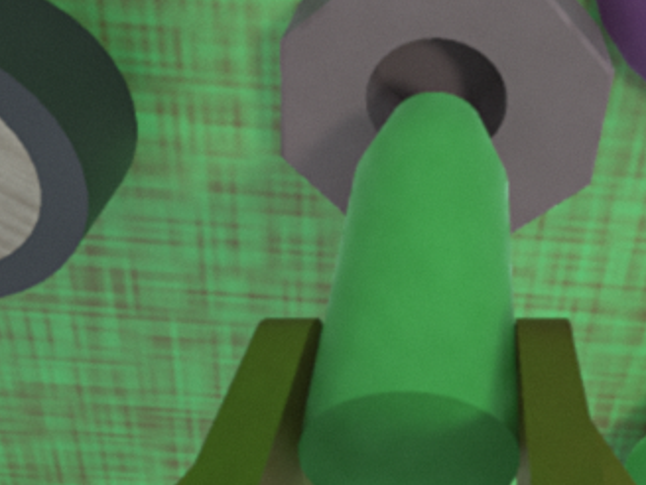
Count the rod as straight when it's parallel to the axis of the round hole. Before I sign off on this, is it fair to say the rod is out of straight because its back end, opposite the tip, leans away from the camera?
Yes
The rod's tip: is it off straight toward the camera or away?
Toward, by 5°.
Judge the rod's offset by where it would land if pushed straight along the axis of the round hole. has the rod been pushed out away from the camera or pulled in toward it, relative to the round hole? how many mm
pushed out away from the camera, 3.5 mm
